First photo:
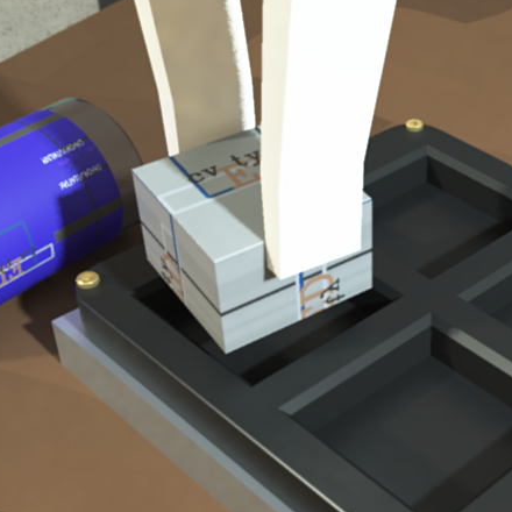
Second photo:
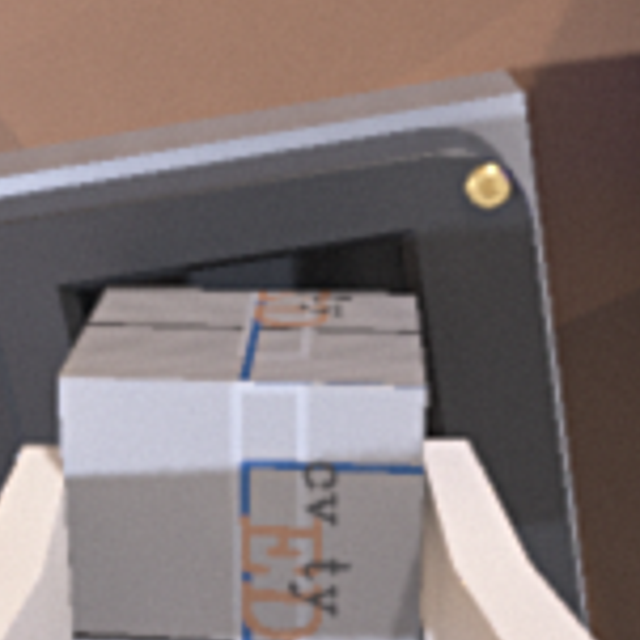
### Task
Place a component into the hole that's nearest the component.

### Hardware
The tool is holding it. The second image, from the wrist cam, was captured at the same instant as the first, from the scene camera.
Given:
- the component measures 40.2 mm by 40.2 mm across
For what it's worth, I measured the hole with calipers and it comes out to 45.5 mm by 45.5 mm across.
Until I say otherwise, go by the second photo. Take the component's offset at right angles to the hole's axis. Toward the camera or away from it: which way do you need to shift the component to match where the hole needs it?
Away

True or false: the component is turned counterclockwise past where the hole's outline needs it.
False

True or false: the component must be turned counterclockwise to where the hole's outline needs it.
True

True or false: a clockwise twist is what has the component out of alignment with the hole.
True

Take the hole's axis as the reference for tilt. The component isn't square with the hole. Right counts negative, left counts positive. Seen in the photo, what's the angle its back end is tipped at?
4°

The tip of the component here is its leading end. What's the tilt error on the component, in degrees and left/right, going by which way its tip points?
4° right

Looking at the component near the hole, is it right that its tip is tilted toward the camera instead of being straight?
No
